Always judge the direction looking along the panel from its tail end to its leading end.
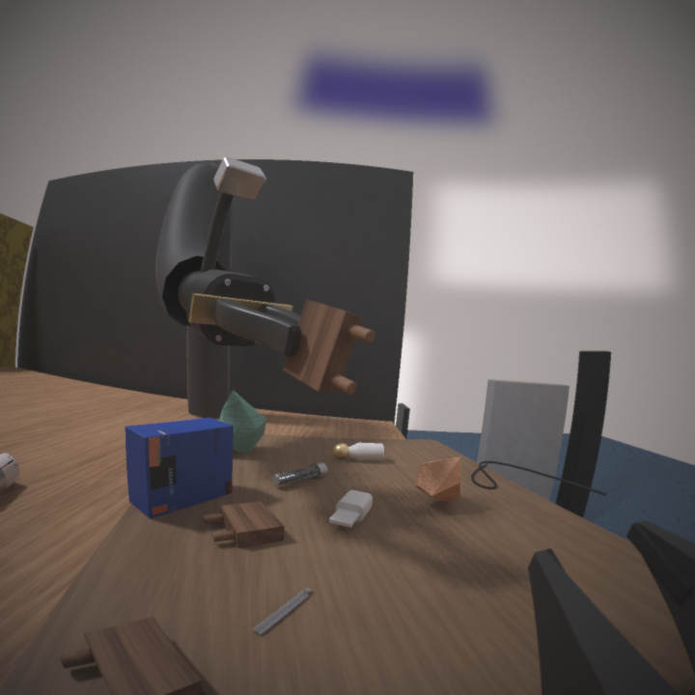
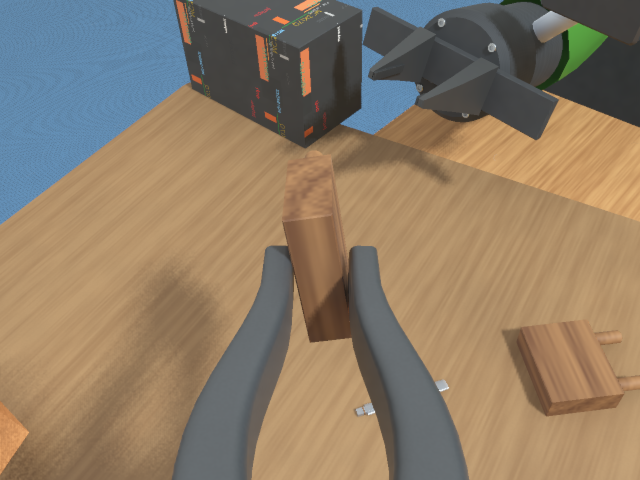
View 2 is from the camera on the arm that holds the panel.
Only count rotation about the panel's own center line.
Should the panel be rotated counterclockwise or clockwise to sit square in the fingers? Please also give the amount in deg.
clockwise, 9°
